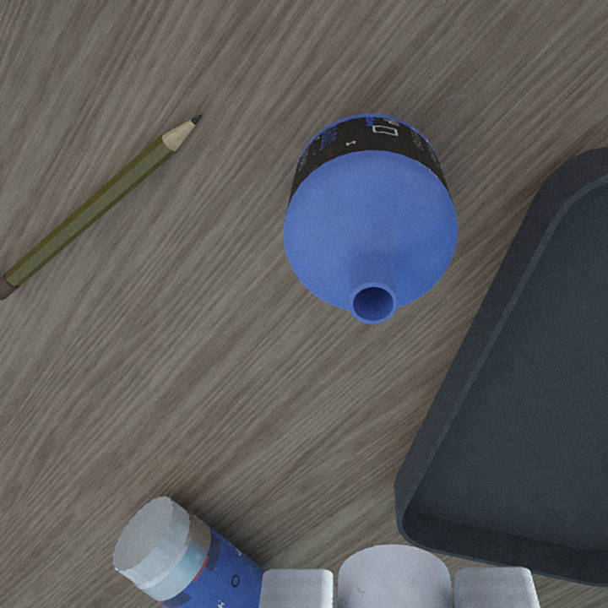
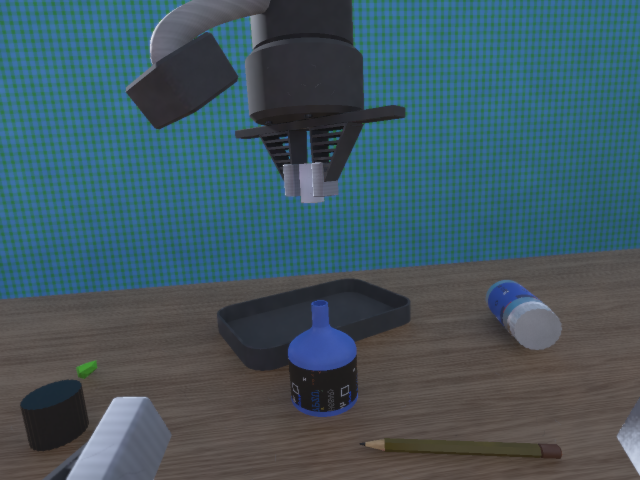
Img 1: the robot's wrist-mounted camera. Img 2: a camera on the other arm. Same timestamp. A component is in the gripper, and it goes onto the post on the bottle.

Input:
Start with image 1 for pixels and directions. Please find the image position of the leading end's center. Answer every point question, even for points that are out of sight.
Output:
[393, 577]
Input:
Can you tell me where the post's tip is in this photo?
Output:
[373, 304]
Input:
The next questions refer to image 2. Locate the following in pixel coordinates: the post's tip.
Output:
[319, 303]
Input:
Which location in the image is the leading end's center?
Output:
[312, 202]
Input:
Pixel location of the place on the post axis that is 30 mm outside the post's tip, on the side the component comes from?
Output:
[317, 263]
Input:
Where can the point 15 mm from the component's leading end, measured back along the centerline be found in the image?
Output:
[311, 180]
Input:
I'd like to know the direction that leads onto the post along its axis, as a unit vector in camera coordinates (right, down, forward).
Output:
[0.05, 0.98, 0.19]
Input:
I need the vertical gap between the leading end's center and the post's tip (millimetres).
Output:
74.4
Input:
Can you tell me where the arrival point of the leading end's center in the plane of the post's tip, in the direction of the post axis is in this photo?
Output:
[318, 303]
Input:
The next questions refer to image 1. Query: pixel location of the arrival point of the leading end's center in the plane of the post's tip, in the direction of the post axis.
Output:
[376, 301]
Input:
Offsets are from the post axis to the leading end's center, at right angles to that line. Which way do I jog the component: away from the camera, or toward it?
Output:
away
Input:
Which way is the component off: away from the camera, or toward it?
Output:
toward
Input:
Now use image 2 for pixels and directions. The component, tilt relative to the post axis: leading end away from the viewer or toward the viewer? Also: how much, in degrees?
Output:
0 degrees
